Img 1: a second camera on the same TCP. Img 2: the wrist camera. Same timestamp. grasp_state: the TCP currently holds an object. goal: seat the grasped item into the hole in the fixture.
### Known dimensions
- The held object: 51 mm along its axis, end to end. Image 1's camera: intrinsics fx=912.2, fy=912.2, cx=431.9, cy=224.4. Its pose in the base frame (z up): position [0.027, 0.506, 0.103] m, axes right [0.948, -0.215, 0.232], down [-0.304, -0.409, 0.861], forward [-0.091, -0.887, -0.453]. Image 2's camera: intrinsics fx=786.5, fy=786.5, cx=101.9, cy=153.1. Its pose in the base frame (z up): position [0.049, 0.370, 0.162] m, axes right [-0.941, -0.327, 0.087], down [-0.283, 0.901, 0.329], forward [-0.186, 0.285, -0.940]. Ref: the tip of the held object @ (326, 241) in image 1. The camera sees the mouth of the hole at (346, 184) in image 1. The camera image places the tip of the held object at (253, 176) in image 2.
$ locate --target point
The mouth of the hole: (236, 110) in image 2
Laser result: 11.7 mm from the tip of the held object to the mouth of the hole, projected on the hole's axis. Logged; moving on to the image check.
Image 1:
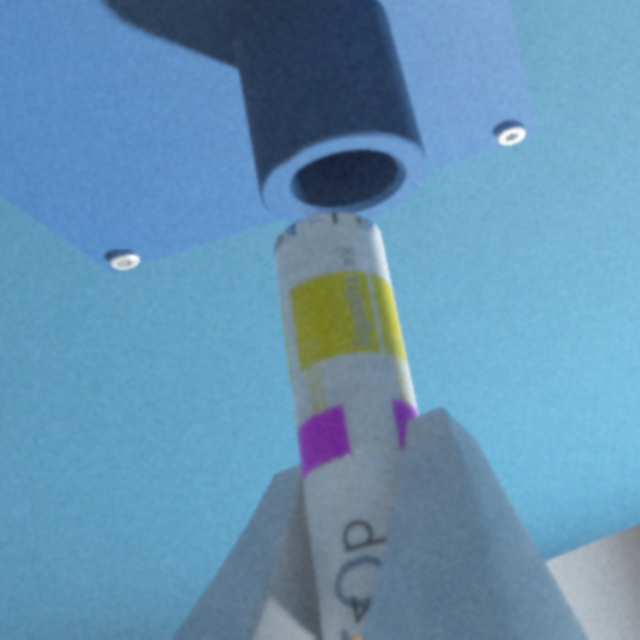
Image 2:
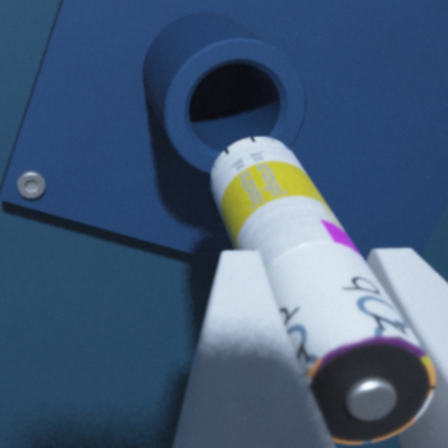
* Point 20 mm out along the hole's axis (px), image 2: (269, 148)
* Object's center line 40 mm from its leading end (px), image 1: (378, 545)
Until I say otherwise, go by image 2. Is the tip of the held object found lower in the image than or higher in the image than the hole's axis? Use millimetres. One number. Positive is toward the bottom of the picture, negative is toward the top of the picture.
7.6
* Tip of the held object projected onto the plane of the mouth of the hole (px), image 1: (311, 168)
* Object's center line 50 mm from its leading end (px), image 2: (368, 394)
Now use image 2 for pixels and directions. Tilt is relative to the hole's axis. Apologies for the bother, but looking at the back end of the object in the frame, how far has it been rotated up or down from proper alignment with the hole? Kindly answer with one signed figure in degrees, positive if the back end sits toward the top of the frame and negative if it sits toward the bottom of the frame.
-6°
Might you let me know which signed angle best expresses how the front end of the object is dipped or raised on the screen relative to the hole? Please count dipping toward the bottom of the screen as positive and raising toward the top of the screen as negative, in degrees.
-6°
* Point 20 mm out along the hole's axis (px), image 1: (374, 308)
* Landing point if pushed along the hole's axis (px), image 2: (235, 152)
